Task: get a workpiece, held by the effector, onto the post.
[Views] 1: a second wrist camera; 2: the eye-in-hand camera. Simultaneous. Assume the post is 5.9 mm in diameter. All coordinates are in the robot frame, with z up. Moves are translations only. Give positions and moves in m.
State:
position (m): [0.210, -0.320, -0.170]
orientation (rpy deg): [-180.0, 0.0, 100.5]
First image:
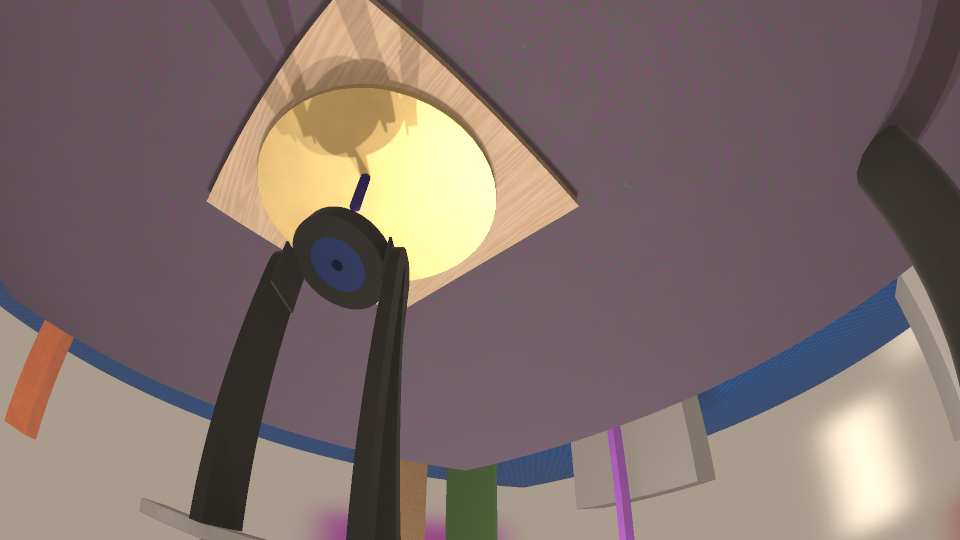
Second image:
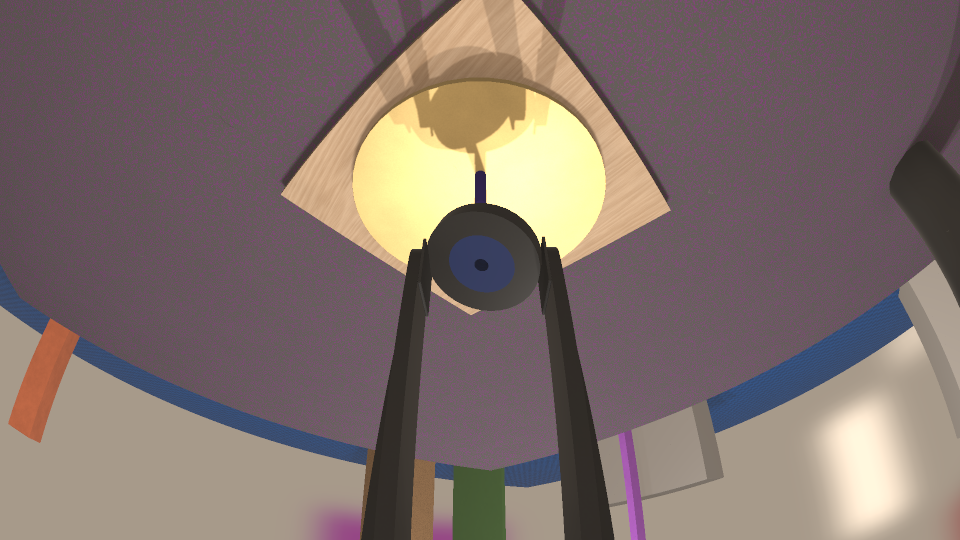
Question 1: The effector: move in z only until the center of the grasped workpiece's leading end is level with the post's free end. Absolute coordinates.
[0.210, -0.320, -0.199]
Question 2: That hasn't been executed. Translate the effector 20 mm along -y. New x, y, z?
[0.210, -0.340, -0.170]
